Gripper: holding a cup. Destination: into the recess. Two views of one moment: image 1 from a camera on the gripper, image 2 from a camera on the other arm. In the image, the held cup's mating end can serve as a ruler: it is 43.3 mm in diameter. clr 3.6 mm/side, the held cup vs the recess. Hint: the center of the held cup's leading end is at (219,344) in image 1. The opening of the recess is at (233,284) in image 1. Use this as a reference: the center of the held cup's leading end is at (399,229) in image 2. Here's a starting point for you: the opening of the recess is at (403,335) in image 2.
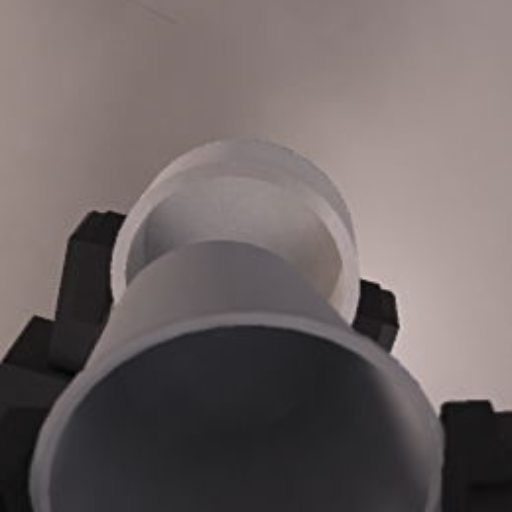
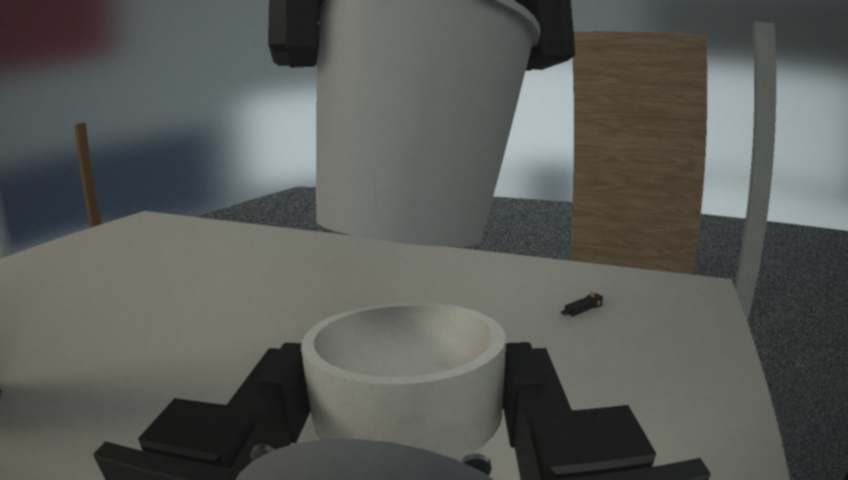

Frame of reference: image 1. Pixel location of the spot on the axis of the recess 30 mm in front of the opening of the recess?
(219,337)
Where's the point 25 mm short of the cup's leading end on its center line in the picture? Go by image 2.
(411,134)
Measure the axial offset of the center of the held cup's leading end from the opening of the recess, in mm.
30 mm
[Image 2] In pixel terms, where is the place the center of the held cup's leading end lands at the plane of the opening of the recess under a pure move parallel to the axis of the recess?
(403,336)
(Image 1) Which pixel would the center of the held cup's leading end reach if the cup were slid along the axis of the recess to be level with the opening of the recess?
(233,290)
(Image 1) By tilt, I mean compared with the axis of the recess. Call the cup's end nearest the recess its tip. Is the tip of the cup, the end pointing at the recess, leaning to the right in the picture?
No
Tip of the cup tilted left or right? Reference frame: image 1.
Left
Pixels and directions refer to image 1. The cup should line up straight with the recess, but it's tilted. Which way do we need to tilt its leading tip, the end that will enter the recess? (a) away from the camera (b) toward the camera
b
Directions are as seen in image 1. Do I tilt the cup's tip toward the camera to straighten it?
Yes.
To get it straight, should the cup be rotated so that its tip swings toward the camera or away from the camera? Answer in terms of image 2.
Away from the camera
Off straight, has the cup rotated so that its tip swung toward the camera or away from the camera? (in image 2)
Toward the camera
